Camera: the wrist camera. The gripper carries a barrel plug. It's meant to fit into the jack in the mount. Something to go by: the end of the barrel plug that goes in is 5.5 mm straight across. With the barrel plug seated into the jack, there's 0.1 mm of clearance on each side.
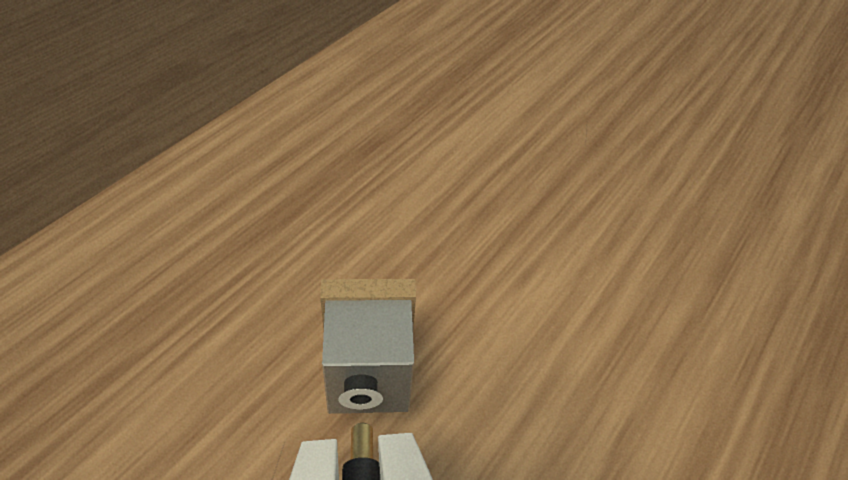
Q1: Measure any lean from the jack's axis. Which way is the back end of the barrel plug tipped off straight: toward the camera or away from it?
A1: The back end is tipped toward the camera.

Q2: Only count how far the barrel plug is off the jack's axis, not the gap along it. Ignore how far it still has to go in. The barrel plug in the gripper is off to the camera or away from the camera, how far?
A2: To the camera, 2 mm.

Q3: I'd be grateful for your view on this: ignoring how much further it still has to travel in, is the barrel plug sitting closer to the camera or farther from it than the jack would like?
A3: closer

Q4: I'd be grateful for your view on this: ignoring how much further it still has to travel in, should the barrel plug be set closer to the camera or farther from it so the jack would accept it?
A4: farther
